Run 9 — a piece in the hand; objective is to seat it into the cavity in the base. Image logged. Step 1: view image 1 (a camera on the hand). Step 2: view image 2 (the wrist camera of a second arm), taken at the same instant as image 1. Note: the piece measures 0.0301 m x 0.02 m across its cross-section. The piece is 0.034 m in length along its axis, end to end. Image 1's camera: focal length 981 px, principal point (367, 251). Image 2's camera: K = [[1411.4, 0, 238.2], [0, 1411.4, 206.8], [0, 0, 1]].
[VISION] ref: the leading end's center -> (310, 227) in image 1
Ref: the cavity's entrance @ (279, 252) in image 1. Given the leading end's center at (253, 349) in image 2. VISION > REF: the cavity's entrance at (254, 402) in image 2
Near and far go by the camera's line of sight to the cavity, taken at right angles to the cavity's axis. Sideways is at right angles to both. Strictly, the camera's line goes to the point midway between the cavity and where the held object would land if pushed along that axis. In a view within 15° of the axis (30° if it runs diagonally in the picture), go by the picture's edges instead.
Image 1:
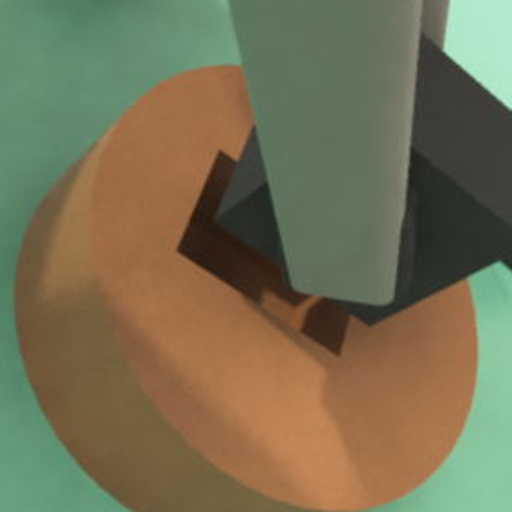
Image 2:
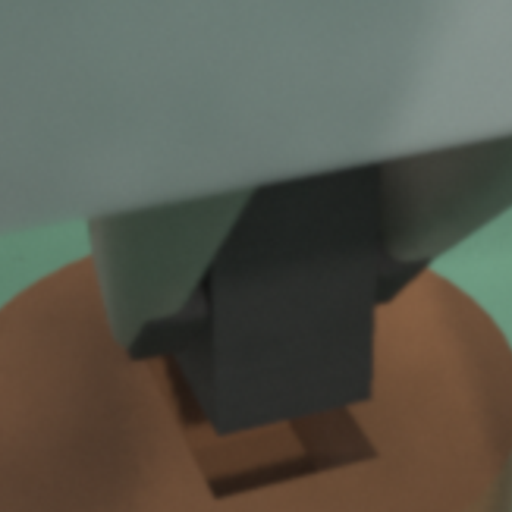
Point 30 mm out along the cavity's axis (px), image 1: (402, 171)
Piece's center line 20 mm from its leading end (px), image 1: (395, 171)
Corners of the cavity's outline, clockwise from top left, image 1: (219, 148), (366, 254), (339, 357), (175, 251)
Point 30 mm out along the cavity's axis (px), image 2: (249, 208)
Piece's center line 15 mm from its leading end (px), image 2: (251, 251)
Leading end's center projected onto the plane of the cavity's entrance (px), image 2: (255, 405)
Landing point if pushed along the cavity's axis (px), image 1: (276, 249)
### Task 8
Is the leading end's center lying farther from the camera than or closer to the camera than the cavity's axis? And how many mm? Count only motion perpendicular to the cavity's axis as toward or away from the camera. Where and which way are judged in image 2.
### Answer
1 mm closer
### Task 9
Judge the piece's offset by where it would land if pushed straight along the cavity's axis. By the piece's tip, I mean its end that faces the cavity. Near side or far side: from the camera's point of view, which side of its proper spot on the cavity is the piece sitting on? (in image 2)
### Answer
Near side
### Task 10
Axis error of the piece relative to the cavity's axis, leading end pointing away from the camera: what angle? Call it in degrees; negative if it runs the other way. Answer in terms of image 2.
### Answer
-0.1
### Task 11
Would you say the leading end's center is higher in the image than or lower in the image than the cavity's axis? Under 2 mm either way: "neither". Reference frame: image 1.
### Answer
neither
